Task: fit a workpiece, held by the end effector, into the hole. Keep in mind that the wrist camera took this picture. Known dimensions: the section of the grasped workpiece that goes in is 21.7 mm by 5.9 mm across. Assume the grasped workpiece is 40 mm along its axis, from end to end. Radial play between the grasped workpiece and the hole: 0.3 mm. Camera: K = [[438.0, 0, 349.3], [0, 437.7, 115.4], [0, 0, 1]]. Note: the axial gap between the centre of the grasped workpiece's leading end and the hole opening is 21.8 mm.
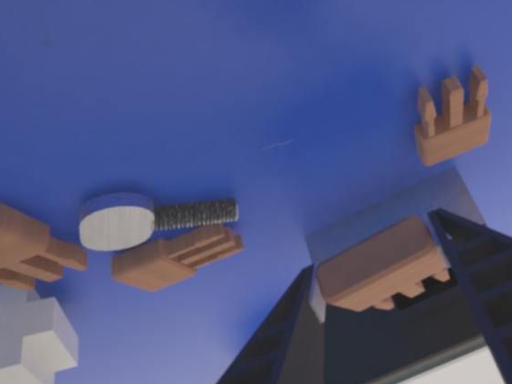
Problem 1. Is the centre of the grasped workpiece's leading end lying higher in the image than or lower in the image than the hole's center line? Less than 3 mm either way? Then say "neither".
neither

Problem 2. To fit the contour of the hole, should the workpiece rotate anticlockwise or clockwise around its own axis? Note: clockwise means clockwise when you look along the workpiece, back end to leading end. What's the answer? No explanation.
Clockwise

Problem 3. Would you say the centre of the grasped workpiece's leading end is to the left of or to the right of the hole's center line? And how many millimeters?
Right, 1 mm

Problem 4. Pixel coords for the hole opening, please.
(426, 287)

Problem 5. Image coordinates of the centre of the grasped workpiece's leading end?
(413, 284)

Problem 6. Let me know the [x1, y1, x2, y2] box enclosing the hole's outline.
[391, 263, 462, 311]

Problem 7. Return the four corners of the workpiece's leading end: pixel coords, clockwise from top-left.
(379, 289), (439, 258), (449, 278), (387, 310)

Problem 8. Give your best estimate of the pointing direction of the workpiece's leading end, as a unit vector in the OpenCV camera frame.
[0.34, 0.45, 0.82]

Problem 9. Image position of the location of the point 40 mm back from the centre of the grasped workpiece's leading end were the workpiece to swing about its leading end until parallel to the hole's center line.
(370, 257)

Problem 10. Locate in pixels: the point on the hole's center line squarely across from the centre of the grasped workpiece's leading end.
(410, 277)
